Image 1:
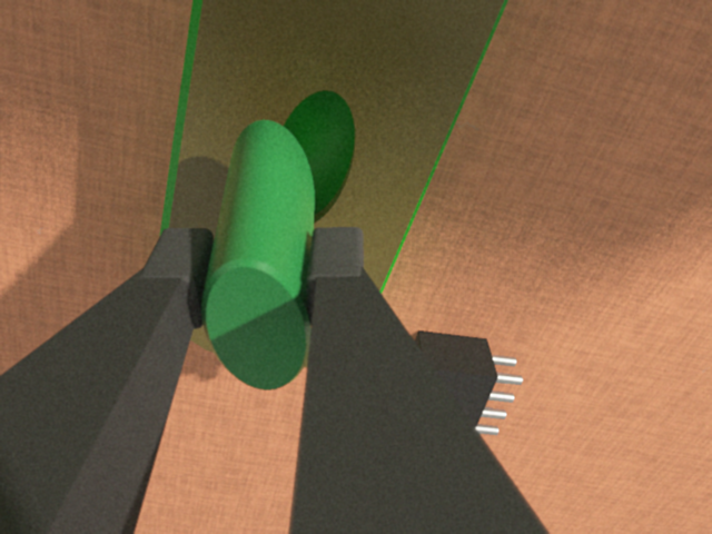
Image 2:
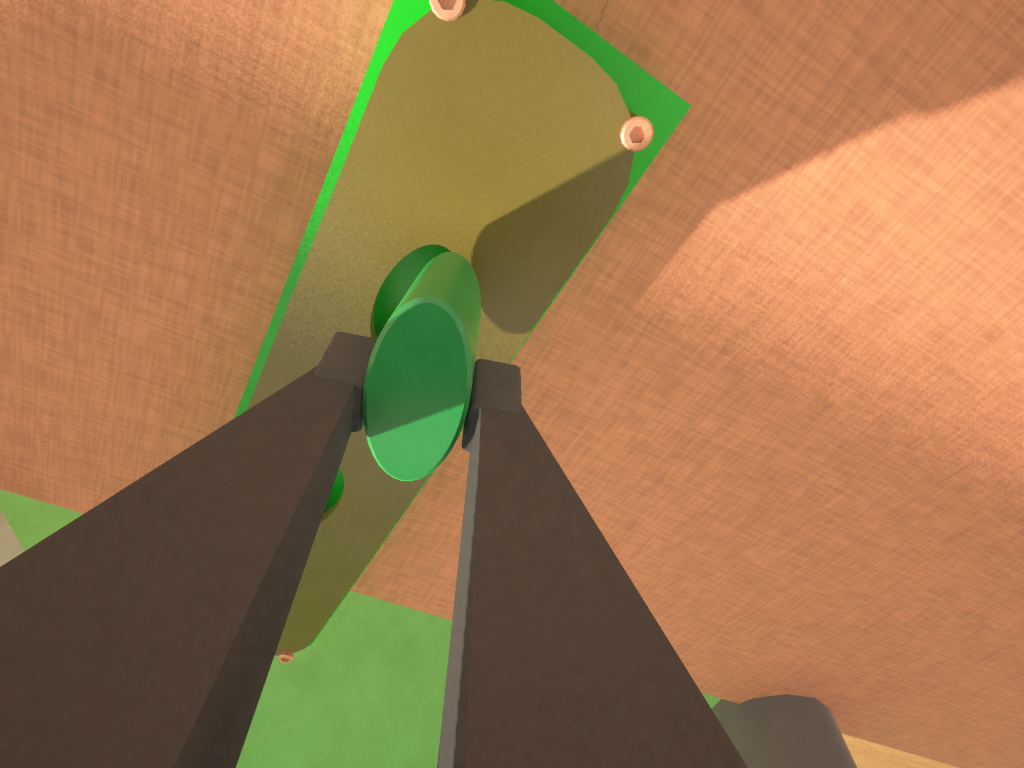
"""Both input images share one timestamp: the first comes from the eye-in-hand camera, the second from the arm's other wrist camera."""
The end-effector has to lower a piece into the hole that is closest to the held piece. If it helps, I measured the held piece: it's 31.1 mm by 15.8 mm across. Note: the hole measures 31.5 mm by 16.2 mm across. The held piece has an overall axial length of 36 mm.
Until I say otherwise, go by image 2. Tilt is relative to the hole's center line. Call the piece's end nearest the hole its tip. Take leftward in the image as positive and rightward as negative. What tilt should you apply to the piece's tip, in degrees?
3°

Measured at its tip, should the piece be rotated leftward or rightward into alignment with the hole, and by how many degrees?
Leftward, 3°

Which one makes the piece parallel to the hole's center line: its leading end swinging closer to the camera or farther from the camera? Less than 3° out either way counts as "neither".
Closer

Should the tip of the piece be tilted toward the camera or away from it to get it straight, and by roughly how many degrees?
Toward the camera, 10°

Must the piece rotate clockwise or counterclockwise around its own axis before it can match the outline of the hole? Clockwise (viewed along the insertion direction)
Clockwise

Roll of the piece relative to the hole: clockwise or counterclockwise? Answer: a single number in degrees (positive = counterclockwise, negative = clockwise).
+18

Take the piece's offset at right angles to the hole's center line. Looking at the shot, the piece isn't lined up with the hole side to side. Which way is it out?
Right
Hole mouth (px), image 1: (311, 164)
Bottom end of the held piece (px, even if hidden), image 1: (273, 188)
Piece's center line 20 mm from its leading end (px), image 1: (265, 261)
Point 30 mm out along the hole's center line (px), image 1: (300, 242)
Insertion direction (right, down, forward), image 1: [-0.01, -0.57, 0.82]
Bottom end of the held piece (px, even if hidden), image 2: (441, 324)
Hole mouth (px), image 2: (413, 306)
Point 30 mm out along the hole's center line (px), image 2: (388, 382)
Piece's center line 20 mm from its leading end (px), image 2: (429, 359)
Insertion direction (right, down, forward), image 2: [-0.01, -0.57, 0.82]
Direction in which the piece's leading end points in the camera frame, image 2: [-0.02, -0.41, 0.91]
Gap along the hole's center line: 8.3 mm
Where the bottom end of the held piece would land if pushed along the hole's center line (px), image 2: (445, 307)
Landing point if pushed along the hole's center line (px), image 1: (277, 170)

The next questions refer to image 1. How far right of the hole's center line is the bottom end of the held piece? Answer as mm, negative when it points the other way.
-6.4
